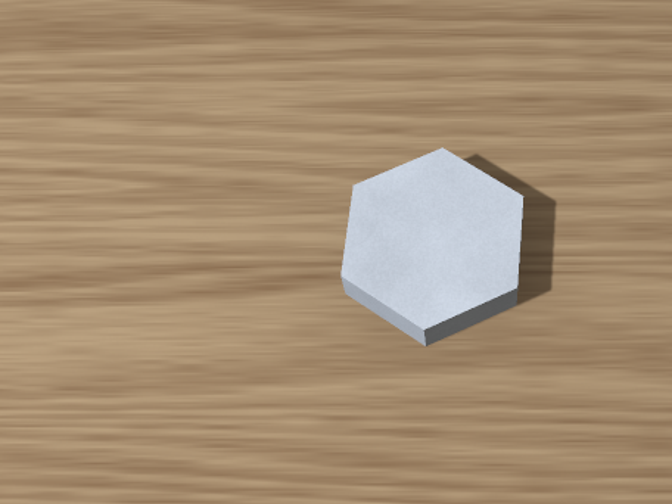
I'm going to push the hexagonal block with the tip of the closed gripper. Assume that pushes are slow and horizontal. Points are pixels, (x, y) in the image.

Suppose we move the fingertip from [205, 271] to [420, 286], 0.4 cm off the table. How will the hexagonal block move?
It slides, and turns counterclockwise by about 20° (seen from above).

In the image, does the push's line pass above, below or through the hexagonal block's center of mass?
Below it

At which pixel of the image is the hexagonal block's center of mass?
[434, 245]

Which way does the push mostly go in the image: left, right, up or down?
right
